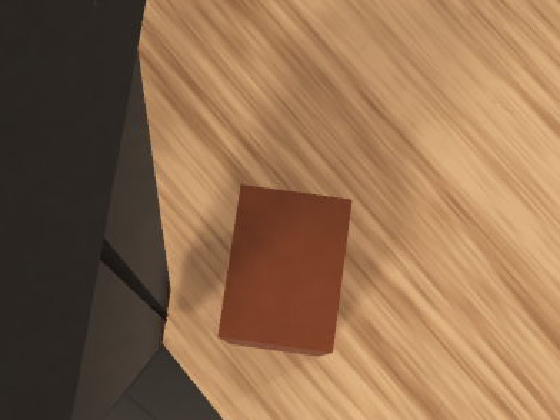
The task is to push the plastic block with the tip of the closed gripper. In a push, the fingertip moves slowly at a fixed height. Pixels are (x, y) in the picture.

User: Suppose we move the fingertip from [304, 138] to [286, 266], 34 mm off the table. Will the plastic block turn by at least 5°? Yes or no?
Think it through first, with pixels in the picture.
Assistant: In the picture, it goes mostly down.
The center of mass is at [283, 280]. Projected to the push's height, it's at [284, 274].
The push's line passes through the center of mass.
Pushing down, through the center of mass, slides it with almost no turn.
Answer: No
